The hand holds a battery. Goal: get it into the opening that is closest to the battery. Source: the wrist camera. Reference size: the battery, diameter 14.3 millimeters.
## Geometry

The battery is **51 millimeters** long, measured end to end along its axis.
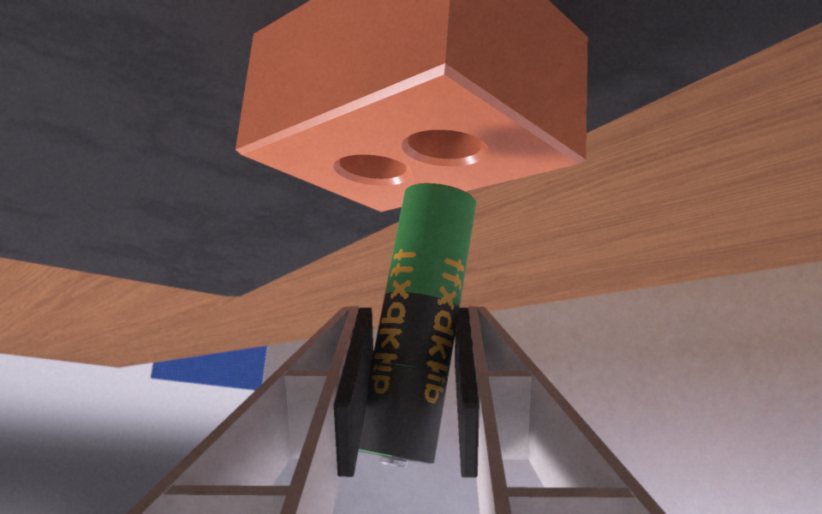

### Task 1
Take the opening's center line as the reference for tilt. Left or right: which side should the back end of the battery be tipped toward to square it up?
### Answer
Right

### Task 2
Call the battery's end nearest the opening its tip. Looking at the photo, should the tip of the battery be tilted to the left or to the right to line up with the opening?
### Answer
To the left.

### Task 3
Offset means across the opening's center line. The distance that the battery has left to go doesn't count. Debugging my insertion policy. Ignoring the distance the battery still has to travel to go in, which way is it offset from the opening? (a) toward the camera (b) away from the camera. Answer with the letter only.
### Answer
a

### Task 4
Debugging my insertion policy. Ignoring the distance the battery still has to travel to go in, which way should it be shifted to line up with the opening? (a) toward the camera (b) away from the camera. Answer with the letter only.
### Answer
b
